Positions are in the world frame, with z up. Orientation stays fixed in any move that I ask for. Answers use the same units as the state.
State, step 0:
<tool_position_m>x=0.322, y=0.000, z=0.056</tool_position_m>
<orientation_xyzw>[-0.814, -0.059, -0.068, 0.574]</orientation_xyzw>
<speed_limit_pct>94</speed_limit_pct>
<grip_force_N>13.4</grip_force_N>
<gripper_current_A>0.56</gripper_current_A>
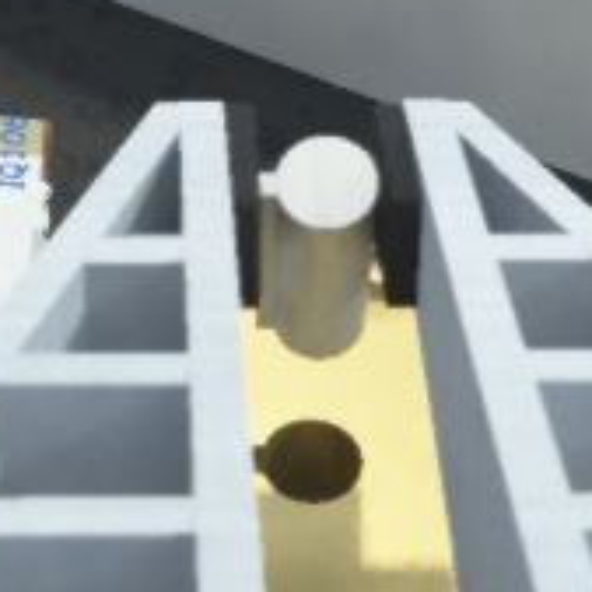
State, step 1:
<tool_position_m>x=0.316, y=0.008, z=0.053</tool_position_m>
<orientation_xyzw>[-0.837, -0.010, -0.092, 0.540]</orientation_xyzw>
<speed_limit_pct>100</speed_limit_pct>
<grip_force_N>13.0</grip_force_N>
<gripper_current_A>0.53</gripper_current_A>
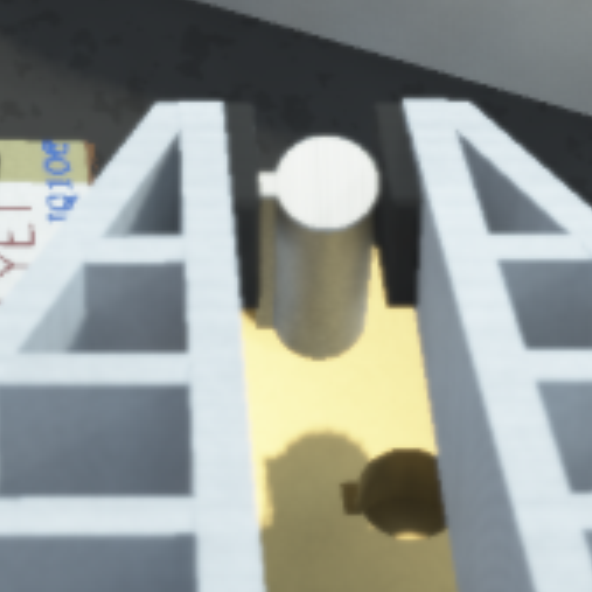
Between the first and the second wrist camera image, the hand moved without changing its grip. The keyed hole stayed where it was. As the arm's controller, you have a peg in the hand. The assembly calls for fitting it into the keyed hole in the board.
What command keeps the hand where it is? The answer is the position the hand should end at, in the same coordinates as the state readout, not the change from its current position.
x=0.316, y=0.008, z=0.053
